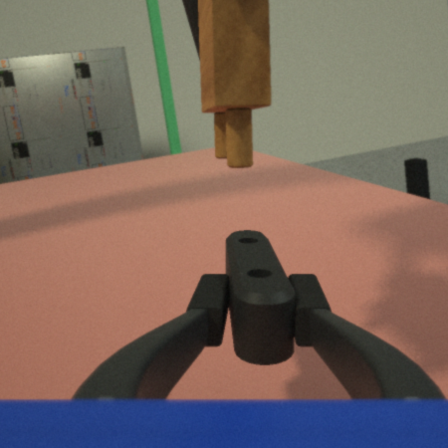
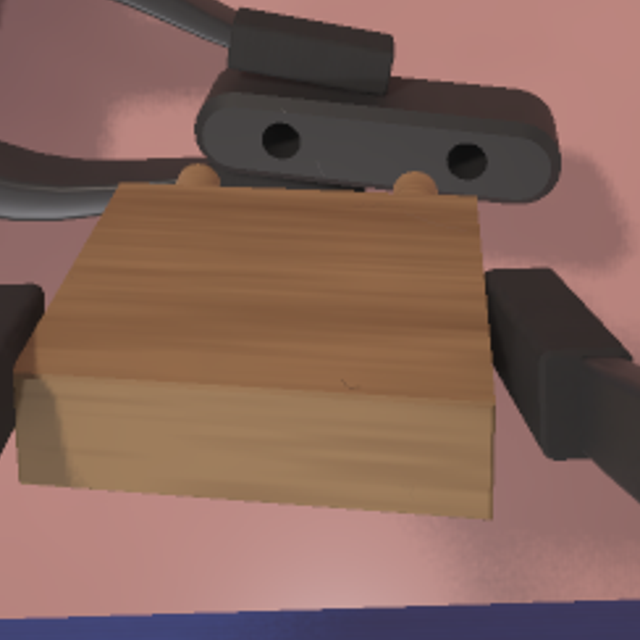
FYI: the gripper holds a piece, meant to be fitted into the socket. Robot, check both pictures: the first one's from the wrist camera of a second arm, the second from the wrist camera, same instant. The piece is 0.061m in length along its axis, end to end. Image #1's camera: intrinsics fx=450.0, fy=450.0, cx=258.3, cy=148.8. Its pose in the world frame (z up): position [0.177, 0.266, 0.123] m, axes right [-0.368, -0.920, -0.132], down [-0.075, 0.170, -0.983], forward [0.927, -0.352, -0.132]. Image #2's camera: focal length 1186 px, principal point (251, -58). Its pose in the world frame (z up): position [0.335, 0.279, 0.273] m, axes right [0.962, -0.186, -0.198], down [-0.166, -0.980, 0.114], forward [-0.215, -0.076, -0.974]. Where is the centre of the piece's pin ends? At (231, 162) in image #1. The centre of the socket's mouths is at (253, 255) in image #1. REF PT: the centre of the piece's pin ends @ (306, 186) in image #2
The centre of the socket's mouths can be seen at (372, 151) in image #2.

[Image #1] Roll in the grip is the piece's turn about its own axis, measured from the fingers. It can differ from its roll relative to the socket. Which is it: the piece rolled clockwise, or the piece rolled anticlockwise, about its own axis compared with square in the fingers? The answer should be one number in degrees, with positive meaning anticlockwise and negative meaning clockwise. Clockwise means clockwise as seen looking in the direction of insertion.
0

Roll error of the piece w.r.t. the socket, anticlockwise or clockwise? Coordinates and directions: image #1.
Anticlockwise

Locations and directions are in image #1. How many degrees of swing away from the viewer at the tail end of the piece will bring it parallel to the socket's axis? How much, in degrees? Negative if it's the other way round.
-1

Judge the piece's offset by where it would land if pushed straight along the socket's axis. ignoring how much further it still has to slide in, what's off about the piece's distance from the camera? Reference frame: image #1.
it's too close

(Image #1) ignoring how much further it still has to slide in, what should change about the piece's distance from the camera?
make it farther

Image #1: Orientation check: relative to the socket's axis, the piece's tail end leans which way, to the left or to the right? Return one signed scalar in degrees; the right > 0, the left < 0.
-2
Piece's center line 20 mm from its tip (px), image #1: (229, 91)
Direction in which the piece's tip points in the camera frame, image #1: [0.03, 1.00, 0.06]
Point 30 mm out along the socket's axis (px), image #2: (358, 237)
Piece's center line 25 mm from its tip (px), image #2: (287, 269)
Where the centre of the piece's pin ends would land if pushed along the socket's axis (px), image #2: (327, 107)
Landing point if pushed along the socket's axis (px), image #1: (231, 264)
